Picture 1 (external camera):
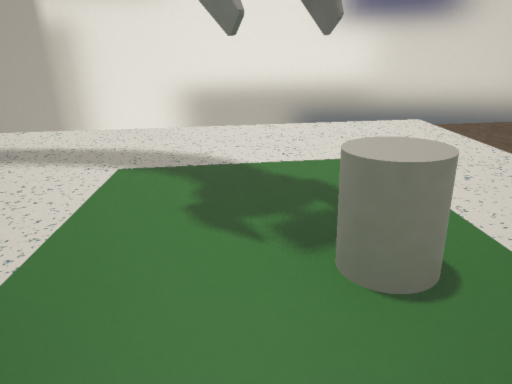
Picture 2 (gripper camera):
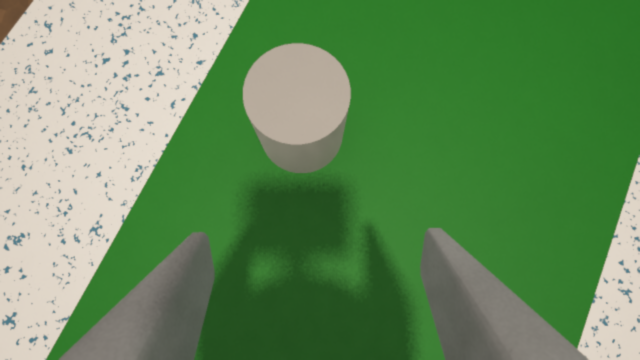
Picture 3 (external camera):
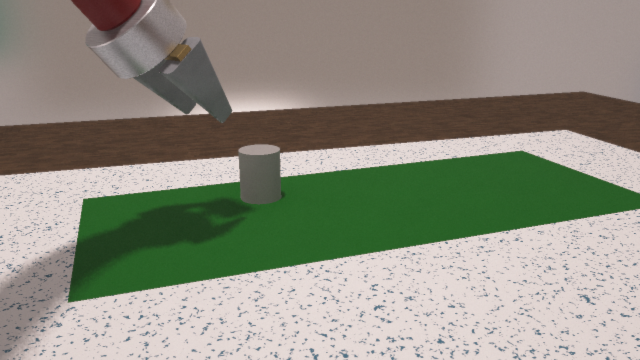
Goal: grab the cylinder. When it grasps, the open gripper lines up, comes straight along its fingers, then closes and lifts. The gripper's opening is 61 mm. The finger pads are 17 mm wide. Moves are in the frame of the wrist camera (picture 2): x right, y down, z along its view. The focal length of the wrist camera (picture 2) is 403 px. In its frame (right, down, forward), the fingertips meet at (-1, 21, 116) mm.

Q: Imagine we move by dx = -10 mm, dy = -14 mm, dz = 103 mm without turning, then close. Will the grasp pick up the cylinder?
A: No

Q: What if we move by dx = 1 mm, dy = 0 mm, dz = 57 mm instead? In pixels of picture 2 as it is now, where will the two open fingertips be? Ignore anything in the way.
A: (248, 230) and (390, 227)

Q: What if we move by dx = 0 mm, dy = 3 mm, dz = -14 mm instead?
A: (196, 276) and (436, 272)

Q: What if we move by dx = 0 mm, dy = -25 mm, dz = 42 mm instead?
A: (240, 169) and (395, 167)

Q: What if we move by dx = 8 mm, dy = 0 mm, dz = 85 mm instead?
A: (274, 223) and (396, 220)
